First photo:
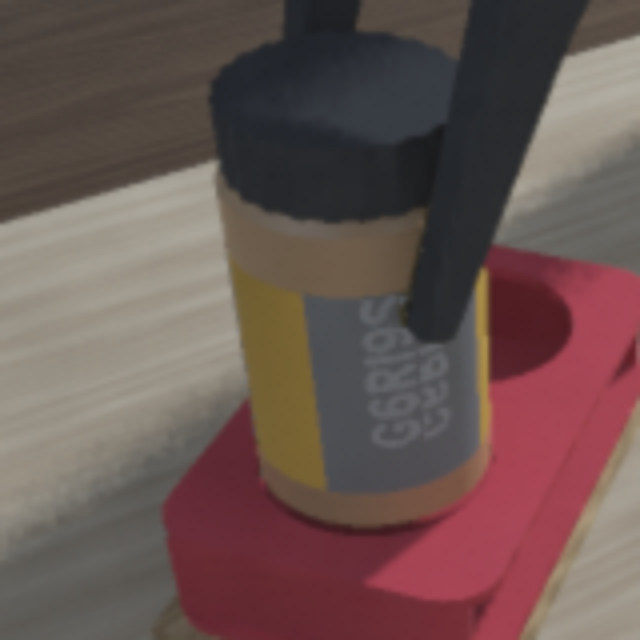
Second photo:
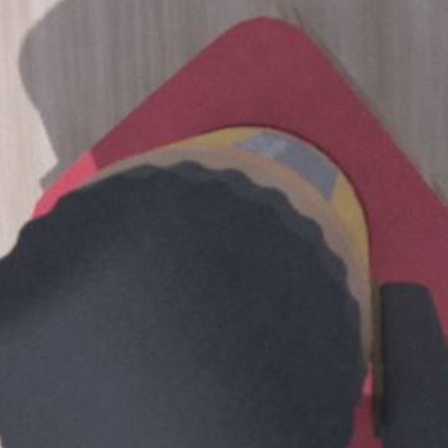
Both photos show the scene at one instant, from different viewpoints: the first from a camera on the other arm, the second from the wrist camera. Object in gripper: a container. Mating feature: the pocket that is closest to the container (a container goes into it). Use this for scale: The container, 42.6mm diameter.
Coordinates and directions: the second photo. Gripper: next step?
It's lined up and straight, so push it straight in.
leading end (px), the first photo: (376, 459)
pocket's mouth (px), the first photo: (376, 459)
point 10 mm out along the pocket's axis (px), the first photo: (372, 416)
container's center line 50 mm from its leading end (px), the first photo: (353, 220)
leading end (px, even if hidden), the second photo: (248, 245)
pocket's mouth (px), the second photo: (249, 245)
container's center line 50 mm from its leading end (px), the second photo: (200, 315)
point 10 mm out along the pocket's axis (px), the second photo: (242, 255)
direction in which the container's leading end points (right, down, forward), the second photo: [0.00, -0.29, 0.96]
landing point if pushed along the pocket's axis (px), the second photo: (248, 244)
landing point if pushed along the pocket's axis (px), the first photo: (376, 460)

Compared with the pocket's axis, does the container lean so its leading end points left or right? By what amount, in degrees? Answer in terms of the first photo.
0 degrees

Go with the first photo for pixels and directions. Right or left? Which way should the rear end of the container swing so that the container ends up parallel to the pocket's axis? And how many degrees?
0 degrees

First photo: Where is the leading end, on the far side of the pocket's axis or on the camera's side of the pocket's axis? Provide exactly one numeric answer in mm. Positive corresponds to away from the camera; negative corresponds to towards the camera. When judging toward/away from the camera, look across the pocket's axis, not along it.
-0.2
